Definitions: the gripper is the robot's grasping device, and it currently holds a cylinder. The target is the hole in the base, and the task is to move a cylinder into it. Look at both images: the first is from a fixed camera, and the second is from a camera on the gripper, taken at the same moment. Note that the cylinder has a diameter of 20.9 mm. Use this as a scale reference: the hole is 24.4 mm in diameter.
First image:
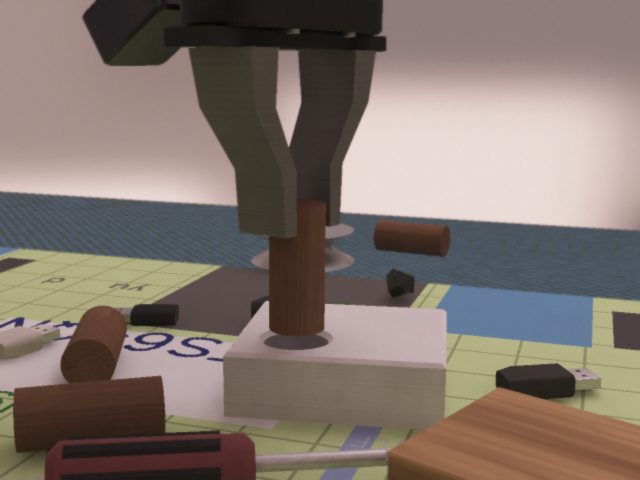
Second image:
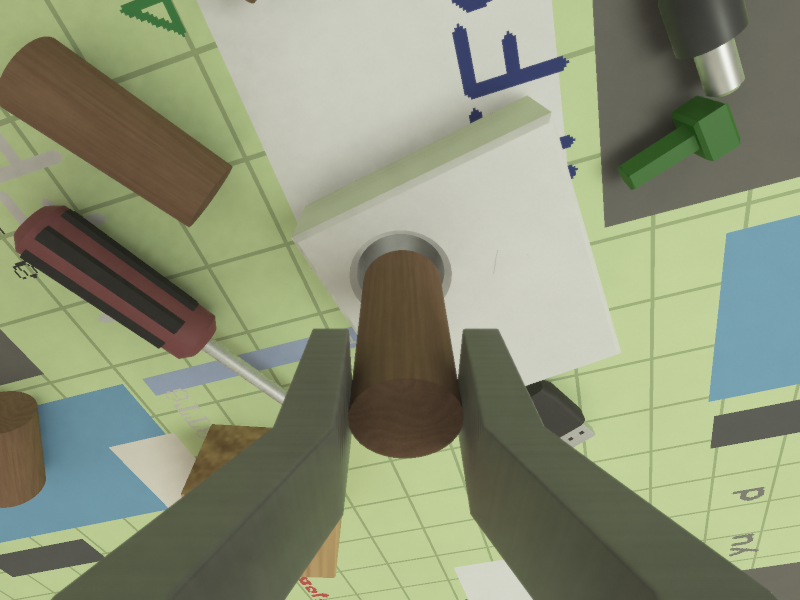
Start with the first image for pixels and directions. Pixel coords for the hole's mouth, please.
(296,337)

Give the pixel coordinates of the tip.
(296,327)

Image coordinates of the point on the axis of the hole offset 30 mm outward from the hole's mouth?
(296,260)

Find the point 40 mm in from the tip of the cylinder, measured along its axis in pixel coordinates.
(297,223)

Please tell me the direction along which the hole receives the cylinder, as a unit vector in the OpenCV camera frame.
[-0.01, 0.98, 0.20]

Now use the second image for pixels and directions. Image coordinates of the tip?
(402,285)

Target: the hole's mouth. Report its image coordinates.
(400,277)

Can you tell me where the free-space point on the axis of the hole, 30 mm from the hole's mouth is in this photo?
(402,346)

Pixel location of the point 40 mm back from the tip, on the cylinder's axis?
(405,391)

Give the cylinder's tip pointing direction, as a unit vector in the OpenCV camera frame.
[-0.01, -0.55, 0.84]

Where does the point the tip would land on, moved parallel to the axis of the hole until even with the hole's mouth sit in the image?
(401,277)

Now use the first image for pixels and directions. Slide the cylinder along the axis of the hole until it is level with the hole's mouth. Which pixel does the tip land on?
(296,337)

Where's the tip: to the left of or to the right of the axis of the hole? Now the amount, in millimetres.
0 mm
